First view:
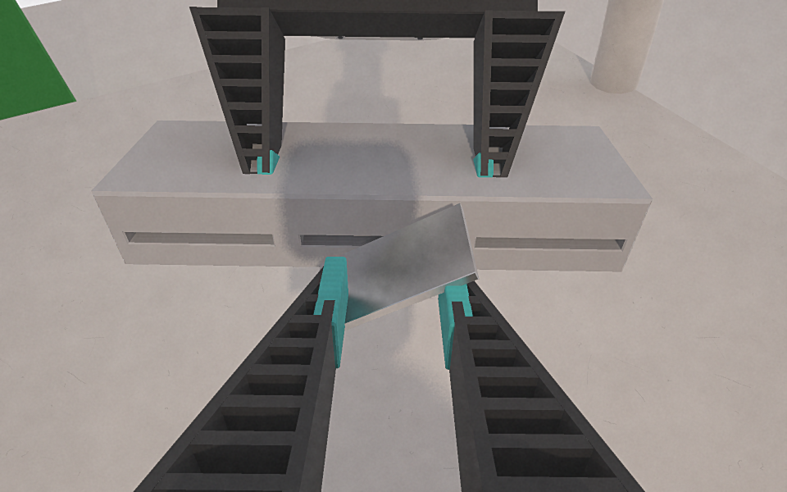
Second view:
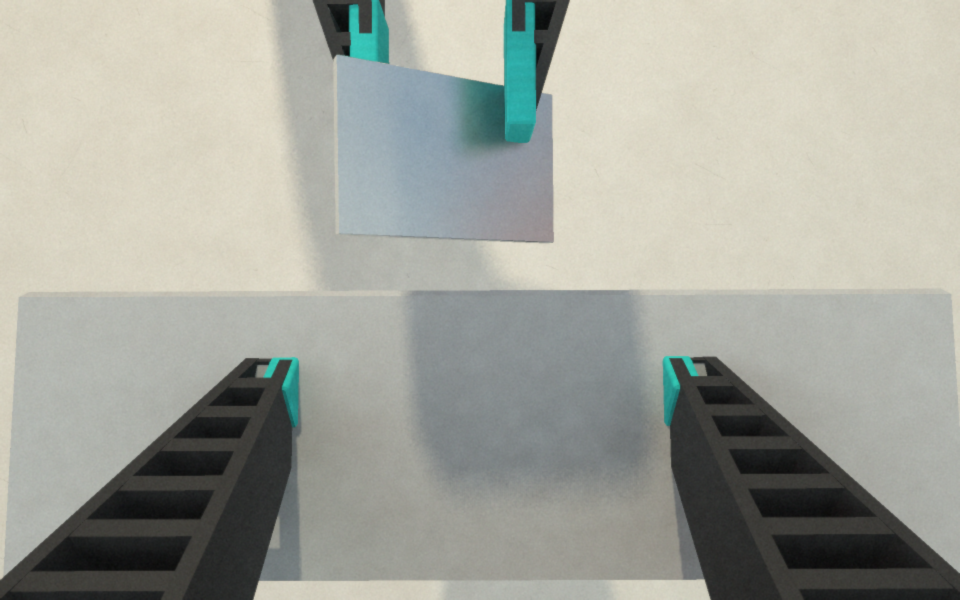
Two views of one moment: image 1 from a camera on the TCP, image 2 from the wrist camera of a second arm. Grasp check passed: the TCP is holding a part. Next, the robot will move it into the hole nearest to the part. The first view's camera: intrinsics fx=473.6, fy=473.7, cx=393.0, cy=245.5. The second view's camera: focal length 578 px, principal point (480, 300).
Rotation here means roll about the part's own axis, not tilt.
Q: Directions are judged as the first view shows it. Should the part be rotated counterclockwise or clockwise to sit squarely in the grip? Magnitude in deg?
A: 28.1 degrees clockwise

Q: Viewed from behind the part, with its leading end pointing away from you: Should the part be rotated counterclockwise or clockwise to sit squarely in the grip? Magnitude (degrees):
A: 28.1 degrees clockwise

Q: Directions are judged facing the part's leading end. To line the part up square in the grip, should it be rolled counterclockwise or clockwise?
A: counterclockwise
